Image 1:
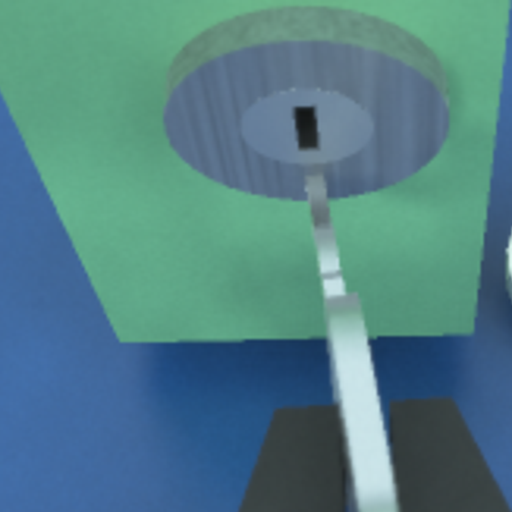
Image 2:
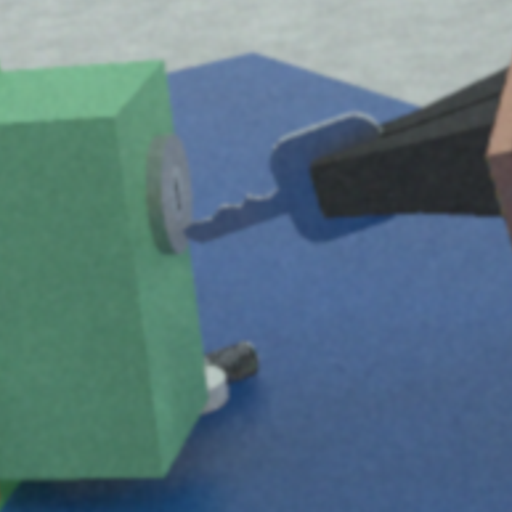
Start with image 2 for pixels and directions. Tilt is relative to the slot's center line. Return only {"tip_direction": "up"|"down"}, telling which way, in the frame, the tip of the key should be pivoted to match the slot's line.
{"tip_direction": "up"}
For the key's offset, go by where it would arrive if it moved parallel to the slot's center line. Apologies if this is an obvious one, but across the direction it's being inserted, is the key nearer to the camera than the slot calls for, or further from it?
further
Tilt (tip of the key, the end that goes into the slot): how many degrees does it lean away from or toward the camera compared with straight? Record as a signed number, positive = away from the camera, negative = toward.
-3°
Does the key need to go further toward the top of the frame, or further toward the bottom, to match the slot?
Further toward the top
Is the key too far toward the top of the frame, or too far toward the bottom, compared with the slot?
Too far toward the bottom
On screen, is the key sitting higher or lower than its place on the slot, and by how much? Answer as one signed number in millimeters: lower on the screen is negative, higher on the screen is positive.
-9.5 mm
